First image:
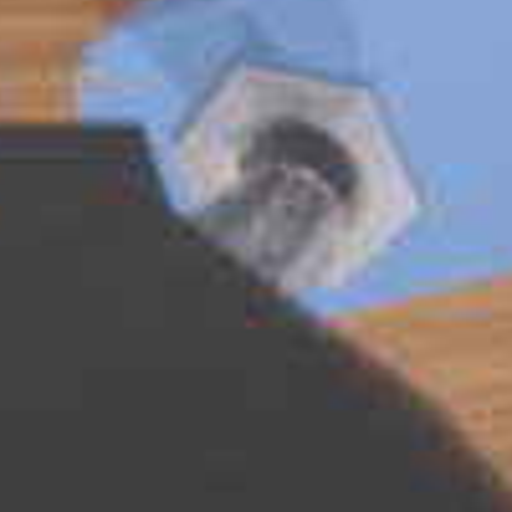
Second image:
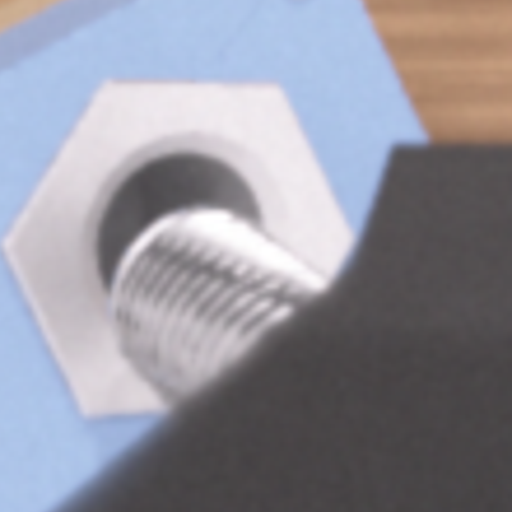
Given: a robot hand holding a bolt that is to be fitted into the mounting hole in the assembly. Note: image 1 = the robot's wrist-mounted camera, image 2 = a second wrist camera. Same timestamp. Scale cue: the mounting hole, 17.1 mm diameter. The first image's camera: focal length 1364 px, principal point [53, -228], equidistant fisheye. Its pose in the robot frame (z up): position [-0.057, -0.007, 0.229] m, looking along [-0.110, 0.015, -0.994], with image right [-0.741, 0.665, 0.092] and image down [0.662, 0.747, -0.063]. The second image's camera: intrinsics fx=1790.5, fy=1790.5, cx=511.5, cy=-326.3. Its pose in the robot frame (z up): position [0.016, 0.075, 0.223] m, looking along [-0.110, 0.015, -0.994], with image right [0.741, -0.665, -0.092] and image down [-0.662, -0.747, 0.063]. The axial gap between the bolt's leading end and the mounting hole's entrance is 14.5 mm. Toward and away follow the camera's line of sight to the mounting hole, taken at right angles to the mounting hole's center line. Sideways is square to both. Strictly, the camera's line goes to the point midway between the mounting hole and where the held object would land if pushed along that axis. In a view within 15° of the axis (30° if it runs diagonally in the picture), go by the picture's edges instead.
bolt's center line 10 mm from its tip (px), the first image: [256, 246]
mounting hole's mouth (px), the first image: [290, 182]
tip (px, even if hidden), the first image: [286, 221]

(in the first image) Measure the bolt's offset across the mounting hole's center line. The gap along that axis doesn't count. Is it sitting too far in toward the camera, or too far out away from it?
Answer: Too far in toward the camera

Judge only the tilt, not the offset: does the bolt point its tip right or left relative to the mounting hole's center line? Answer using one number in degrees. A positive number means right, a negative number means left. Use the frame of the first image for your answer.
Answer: 7

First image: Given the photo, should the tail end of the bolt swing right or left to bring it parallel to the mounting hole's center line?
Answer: right
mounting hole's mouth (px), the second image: [188, 242]
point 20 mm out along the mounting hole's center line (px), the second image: [257, 258]

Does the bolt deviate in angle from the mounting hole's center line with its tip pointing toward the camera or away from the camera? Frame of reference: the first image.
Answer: away

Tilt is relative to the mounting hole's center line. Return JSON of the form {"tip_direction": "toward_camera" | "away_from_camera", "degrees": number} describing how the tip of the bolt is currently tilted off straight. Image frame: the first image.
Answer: {"tip_direction": "away_from_camera", "degrees": 9}
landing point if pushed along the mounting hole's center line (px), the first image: [320, 168]
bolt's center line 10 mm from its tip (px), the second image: [232, 328]
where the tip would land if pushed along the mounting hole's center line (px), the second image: [146, 278]
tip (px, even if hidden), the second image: [192, 292]
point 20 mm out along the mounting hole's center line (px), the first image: [238, 257]
